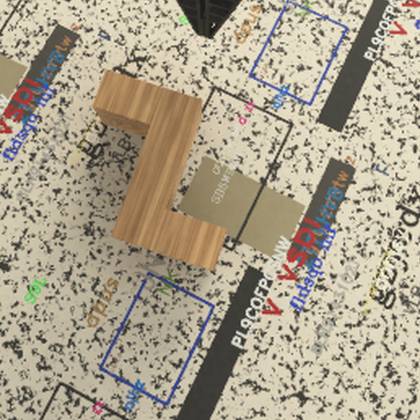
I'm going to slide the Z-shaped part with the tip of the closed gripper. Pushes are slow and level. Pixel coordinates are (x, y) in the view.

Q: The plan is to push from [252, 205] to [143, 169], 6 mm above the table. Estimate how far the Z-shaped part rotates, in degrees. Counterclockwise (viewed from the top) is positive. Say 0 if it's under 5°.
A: 0

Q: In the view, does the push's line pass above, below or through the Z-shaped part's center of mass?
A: Through it

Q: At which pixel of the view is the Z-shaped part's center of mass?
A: [160, 172]
